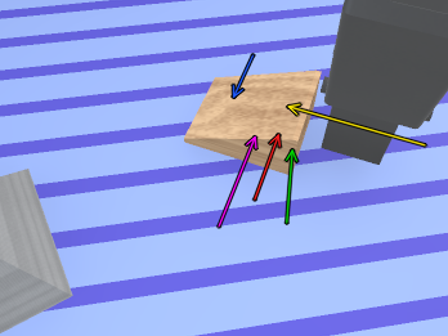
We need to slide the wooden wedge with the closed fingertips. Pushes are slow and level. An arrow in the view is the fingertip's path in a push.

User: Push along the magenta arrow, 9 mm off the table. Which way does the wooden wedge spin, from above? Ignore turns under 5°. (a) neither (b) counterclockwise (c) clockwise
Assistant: a

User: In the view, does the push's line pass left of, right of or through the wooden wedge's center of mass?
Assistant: Through it

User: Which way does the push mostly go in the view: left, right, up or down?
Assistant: up

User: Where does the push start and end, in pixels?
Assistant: From (218, 226) to (255, 137)
